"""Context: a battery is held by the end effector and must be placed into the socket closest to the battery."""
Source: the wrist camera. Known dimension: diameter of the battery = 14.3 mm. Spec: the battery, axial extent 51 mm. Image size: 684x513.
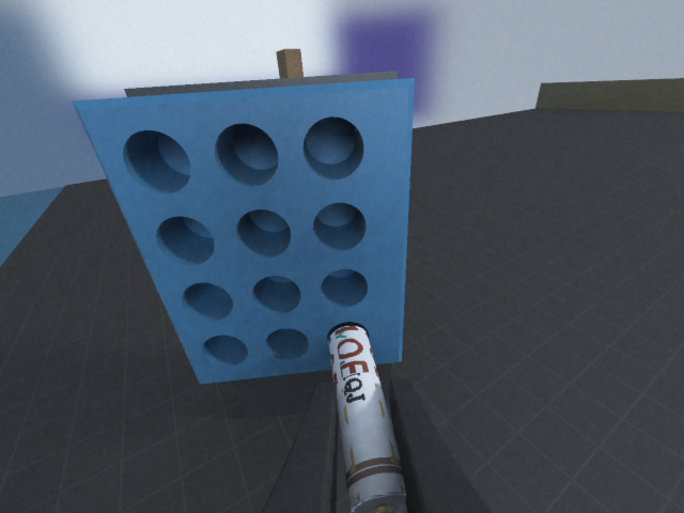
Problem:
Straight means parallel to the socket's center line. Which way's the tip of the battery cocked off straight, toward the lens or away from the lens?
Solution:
Toward
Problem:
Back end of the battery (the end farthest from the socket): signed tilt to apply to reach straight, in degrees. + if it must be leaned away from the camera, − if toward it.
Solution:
-3°
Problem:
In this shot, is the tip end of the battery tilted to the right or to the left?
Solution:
It's tilted to the left.
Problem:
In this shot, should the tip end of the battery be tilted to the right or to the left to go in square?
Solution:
It should be tilted to the right.
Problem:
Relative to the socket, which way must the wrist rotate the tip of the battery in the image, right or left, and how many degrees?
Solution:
Right, 3 degrees
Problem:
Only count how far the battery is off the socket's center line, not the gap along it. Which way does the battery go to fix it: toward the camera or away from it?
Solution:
Away from the camera, 2.0 mm.
